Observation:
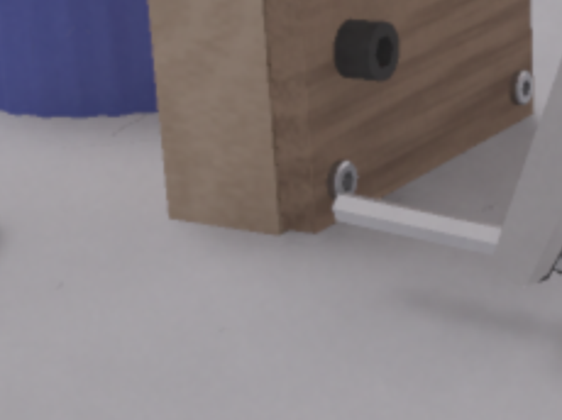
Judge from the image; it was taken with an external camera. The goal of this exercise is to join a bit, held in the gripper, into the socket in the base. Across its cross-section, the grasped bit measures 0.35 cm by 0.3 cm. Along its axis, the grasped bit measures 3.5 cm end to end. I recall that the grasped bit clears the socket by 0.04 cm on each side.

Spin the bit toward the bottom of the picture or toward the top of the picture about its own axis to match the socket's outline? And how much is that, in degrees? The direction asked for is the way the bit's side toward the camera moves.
Can't tell exactly from this view: somewhere between 4 degrees up and 34 degrees down. I'd look again from closer, or from another side.

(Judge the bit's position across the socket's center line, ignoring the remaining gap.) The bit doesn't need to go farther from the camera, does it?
Yes, it does.

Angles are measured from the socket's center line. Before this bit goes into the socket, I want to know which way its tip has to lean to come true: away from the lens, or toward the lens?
Toward the lens

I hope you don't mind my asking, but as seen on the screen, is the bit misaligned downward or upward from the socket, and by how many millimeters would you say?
Downward, 19 mm

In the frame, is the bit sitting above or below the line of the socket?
Below

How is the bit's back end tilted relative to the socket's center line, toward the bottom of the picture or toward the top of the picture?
down

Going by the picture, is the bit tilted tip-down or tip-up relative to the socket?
tip-up
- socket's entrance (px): (384, 51)
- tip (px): (340, 206)
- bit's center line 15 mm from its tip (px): (449, 229)
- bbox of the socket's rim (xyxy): [375, 35, 393, 68]
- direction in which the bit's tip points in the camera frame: [-0.79, -0.17, 0.58]
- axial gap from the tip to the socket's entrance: 7 mm
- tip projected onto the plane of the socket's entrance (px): (290, 199)
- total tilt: 5 degrees
